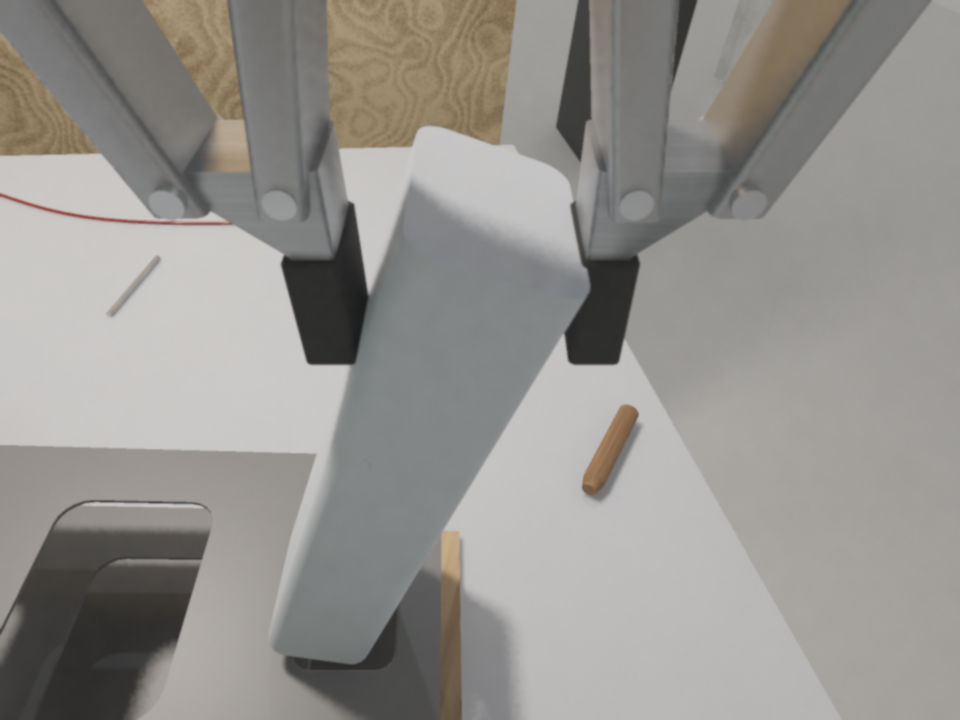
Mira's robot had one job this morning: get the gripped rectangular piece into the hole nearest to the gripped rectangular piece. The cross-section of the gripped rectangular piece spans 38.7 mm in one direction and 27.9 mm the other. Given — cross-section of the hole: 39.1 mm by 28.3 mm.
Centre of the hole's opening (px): [349, 600]
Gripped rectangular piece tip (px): [328, 591]
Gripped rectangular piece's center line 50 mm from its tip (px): [368, 499]
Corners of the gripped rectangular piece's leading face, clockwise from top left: [293, 523], [382, 540], [367, 666], [264, 652]
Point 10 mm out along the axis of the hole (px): [348, 584]
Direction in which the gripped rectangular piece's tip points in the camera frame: [-0.34, 0.67, 0.65]
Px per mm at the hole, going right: 3.5
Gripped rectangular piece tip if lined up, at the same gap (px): [348, 592]
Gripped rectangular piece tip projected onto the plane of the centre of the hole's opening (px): [330, 599]
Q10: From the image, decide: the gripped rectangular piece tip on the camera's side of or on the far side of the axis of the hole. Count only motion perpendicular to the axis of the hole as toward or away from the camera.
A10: Far side
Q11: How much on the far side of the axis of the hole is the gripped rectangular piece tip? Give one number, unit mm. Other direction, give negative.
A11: 1.6
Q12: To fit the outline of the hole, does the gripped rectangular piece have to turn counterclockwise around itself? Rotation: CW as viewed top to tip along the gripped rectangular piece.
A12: Yes
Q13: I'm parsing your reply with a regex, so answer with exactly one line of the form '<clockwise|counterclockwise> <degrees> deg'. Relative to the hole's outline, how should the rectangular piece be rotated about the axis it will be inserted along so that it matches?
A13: counterclockwise 2 deg
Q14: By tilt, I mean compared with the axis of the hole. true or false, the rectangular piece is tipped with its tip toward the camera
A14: false
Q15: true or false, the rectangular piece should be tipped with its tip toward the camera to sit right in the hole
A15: true
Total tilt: 15°
